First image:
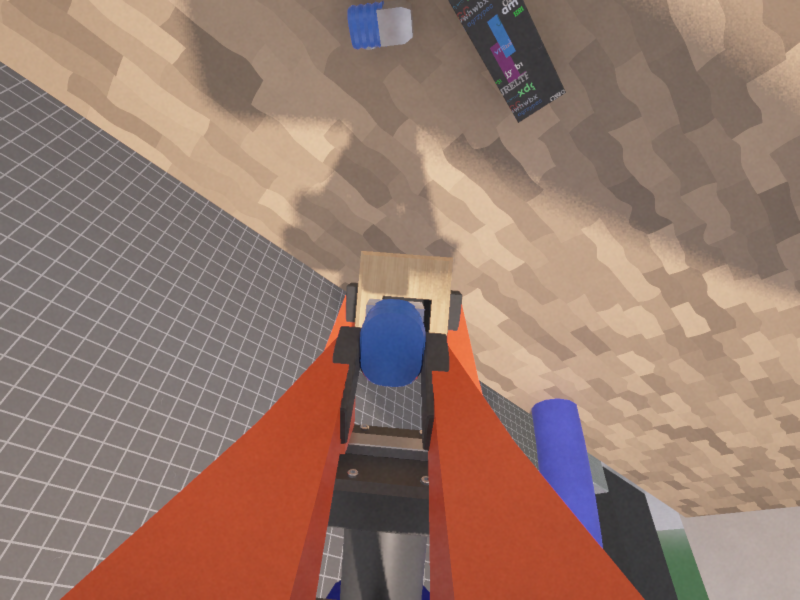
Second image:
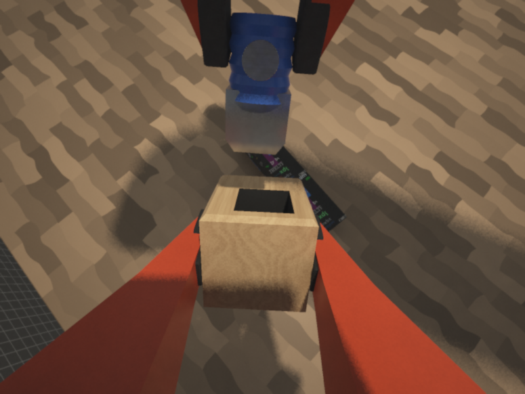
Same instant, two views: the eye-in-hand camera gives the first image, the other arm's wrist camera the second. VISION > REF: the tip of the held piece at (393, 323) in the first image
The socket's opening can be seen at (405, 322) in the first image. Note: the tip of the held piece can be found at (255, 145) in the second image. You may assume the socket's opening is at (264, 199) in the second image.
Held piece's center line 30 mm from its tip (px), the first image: (392, 342)
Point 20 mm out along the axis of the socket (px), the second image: (266, 149)
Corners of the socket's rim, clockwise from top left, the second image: (239, 188), (289, 190), (294, 213), (233, 210)
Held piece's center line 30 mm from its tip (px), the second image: (261, 51)
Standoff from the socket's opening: 21 mm
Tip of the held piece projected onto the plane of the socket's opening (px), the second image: (253, 199)
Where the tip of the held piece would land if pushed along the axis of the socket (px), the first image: (395, 320)

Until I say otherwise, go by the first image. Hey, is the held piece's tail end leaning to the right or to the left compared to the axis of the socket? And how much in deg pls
Right, 1.1°

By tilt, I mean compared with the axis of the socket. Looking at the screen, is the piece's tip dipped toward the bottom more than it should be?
No

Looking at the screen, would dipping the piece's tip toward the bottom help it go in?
Yes
